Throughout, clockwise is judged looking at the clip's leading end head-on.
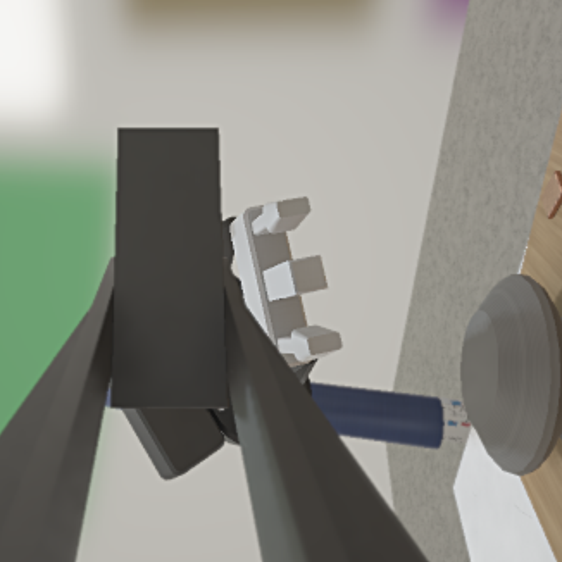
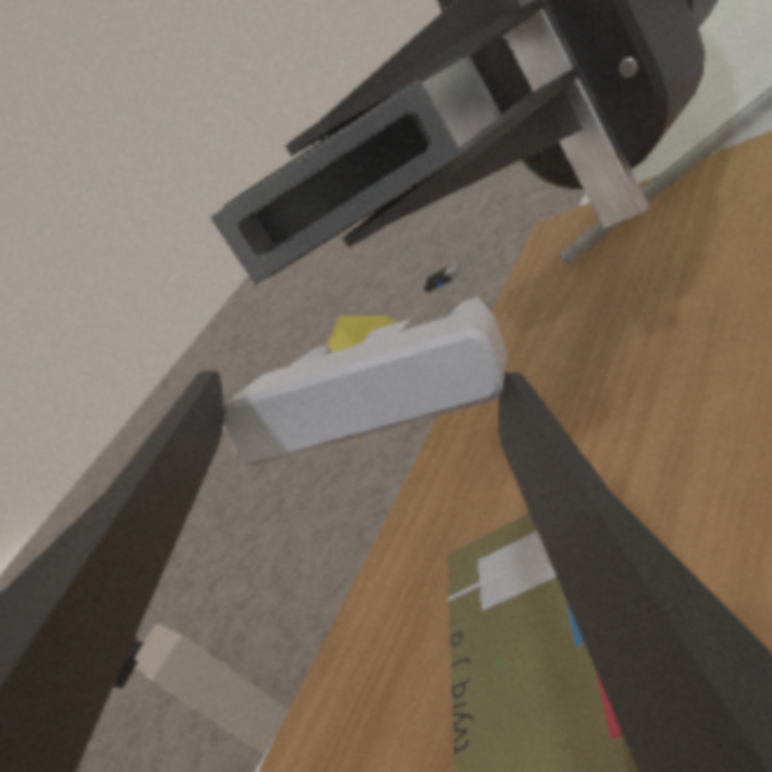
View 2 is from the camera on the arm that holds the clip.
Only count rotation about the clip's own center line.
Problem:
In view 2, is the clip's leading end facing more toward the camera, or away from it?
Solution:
away
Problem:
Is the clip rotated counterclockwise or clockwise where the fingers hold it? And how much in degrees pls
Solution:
clockwise, 21°
